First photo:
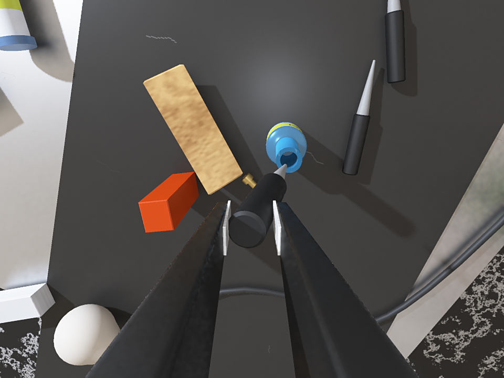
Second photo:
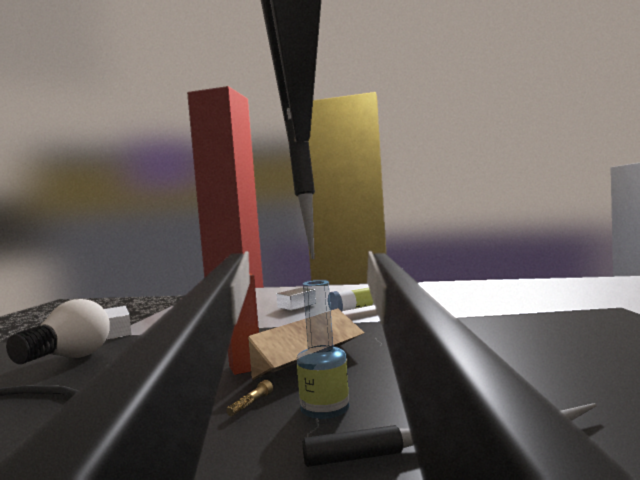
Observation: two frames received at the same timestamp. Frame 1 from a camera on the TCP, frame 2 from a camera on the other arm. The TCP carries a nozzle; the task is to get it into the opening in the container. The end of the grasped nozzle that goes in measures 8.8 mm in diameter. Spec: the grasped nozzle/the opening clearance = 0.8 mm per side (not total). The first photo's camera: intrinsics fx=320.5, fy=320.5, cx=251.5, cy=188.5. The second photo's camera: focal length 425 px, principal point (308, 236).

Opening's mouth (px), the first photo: (288, 160)
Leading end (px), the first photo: (285, 165)
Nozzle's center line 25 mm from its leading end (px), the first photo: (278, 177)
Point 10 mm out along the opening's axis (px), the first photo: (289, 163)
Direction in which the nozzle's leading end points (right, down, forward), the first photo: [0.24, -0.30, 0.93]
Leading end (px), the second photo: (312, 259)
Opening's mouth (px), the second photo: (315, 282)
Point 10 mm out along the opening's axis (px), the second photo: (314, 266)
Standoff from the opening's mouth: 14 mm
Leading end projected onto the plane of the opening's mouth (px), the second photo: (314, 282)
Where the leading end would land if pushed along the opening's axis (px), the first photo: (284, 160)

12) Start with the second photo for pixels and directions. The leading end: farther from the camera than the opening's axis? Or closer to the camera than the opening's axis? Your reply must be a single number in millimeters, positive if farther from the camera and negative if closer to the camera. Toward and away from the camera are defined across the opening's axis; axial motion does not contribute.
2

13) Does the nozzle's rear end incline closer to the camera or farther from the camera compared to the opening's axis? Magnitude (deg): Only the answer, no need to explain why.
9 degrees farther

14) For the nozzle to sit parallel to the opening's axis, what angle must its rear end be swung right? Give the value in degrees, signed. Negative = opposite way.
3

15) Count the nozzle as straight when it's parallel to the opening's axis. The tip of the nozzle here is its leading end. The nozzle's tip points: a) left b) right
b

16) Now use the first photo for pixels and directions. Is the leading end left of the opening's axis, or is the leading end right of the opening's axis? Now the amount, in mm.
3 mm left

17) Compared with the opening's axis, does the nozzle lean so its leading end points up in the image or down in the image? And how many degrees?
0 degrees
